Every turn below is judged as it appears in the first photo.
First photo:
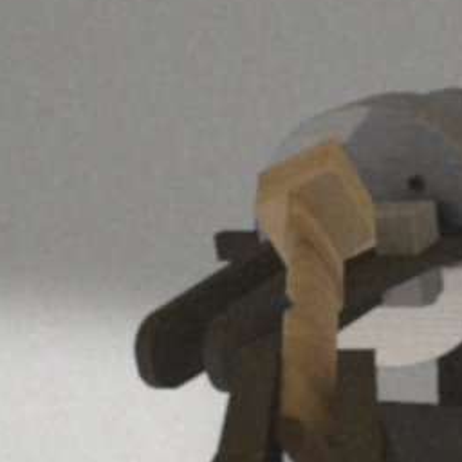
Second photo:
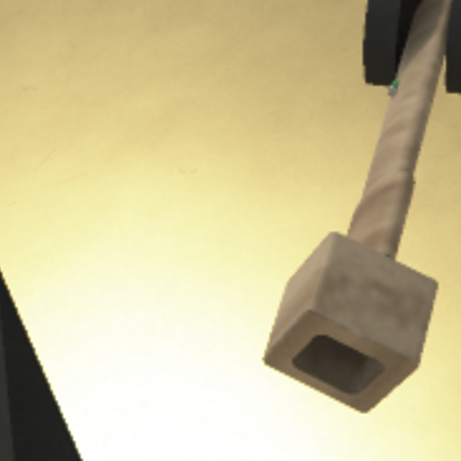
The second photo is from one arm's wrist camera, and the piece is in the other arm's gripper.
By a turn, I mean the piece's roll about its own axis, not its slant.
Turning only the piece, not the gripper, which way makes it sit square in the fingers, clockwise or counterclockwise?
clockwise
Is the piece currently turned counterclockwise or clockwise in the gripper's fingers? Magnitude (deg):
counterclockwise, 28 degrees
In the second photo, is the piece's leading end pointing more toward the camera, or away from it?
toward
